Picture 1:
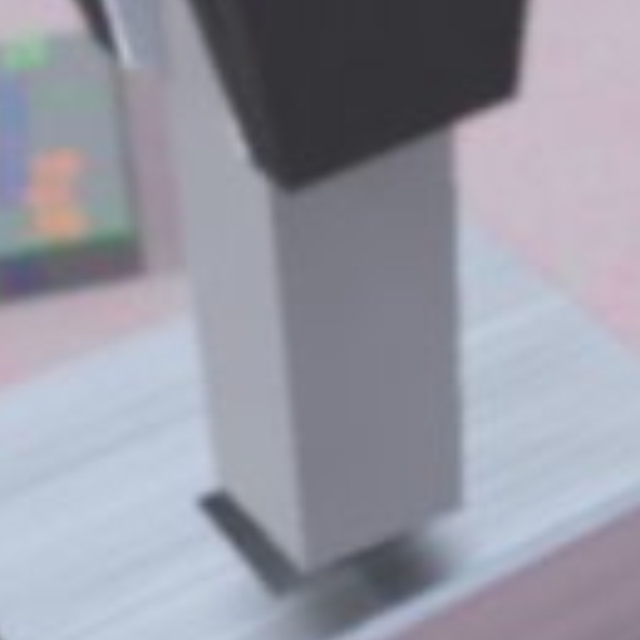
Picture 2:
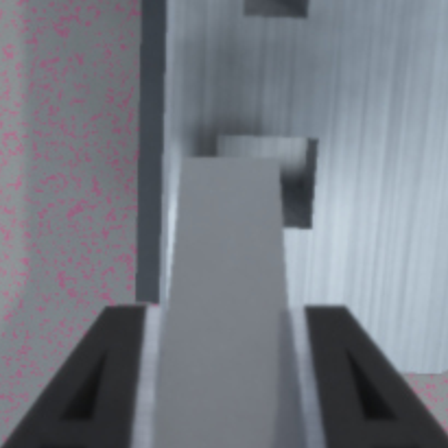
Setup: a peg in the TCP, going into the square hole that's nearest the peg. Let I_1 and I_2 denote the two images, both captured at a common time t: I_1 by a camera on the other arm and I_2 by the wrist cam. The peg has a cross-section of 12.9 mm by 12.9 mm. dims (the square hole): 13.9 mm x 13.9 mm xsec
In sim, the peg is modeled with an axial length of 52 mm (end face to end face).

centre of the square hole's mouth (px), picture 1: (316, 508)
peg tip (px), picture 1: (339, 493)
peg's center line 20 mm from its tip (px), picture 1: (321, 251)
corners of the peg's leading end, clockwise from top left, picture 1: (215, 479), (370, 421), (464, 507), (305, 573)
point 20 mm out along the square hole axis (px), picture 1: (258, 289)
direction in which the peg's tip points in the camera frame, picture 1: [-0.08, 0.78, 0.63]
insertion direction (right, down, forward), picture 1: [0.04, 0.73, 0.68]
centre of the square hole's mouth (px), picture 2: (265, 182)
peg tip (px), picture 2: (229, 198)
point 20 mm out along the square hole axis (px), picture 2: (273, 254)
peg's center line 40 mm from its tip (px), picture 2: (227, 424)
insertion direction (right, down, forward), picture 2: [0.02, -0.30, 0.96]
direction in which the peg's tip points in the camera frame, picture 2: [0.04, -0.42, 0.91]
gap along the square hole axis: 4.7 mm
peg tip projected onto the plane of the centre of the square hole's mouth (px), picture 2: (229, 183)
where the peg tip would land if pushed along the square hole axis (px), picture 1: (351, 541)
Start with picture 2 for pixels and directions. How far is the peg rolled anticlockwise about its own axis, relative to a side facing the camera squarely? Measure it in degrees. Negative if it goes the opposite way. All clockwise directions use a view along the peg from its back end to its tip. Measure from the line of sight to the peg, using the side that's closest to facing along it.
1
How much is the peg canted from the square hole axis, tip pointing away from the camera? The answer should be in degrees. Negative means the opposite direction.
-7
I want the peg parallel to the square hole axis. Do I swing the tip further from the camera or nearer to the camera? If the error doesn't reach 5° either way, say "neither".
further
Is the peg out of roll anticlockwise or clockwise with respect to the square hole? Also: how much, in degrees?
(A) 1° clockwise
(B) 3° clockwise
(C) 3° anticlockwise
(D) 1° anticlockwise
C
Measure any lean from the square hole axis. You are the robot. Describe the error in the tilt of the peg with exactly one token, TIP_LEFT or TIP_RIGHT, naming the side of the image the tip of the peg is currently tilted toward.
TIP_RIGHT
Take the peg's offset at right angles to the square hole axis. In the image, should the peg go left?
No
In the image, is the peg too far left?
Yes
